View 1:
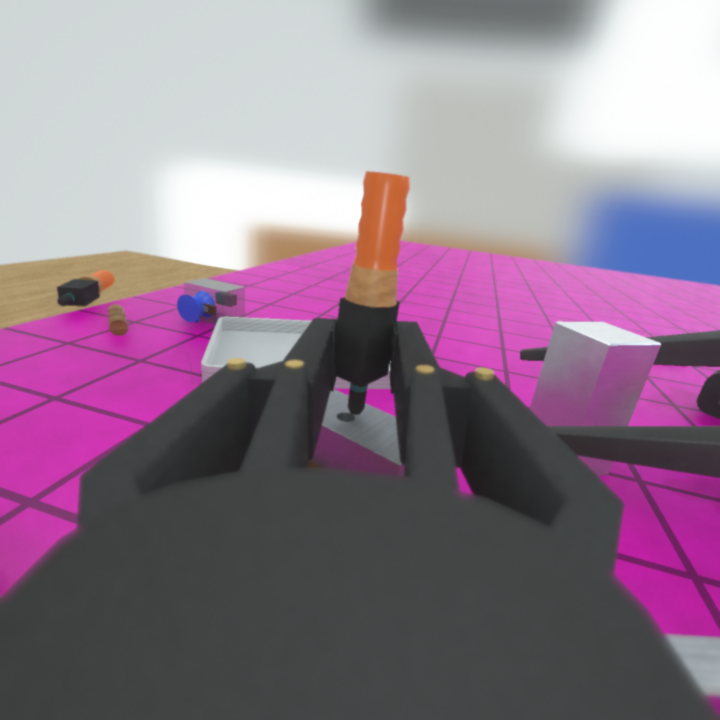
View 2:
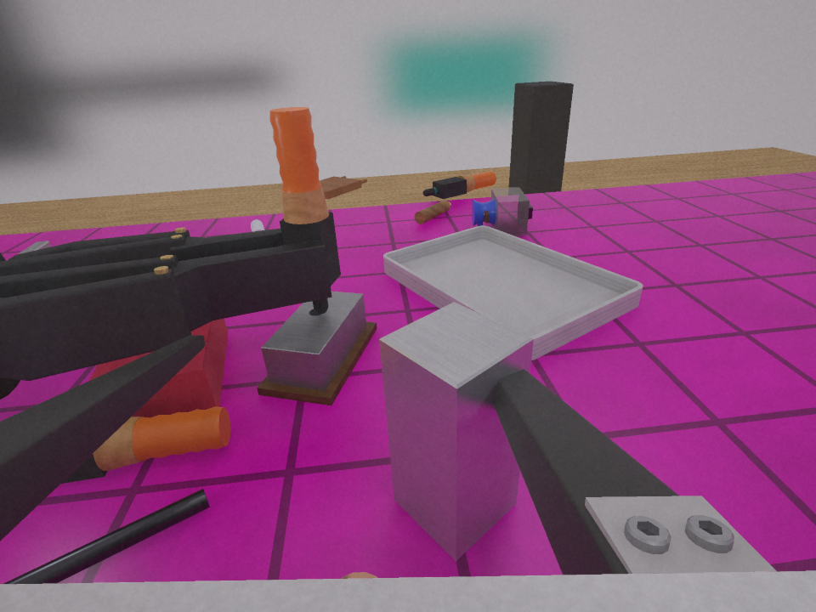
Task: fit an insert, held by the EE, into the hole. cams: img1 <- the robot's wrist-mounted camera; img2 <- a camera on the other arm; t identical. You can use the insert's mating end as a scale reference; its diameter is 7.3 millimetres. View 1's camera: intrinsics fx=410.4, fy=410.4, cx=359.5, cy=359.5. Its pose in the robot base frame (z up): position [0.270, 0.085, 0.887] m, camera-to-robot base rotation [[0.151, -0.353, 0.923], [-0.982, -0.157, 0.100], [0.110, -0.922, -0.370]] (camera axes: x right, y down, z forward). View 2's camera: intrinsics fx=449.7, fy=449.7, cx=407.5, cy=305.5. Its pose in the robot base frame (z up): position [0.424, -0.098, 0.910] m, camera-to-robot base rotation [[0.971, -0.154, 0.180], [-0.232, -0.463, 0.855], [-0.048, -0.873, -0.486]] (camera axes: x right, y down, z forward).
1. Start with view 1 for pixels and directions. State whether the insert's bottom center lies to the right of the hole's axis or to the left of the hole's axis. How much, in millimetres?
3.7 mm right
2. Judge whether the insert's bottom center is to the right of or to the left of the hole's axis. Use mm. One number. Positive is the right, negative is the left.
3.7
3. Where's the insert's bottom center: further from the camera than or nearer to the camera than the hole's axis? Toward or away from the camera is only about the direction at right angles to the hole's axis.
Further
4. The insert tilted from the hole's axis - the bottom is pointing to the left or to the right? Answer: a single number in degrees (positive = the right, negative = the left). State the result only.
-0.8
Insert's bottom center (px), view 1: (355, 412)
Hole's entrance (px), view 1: (345, 417)
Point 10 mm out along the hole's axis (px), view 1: (348, 395)
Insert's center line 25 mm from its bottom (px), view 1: (362, 357)
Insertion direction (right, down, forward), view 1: [-0.11, 0.92, 0.37]
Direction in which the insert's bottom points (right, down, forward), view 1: [-0.12, 0.92, 0.37]
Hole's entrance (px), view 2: (316, 311)
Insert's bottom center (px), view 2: (321, 311)
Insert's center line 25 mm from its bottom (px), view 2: (314, 265)
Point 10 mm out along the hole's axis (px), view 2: (313, 294)
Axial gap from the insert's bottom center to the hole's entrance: 1.7 mm
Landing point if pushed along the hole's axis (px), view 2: (322, 314)
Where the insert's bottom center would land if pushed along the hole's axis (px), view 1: (354, 415)
